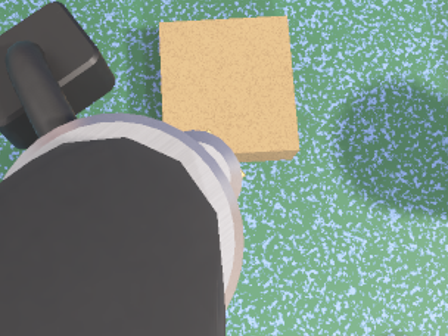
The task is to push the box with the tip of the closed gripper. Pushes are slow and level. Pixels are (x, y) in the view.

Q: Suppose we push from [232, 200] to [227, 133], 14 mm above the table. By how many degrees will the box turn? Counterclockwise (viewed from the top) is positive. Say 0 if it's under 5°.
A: 0

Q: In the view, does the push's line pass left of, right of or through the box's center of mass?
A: Through it

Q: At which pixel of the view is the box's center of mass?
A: [226, 92]
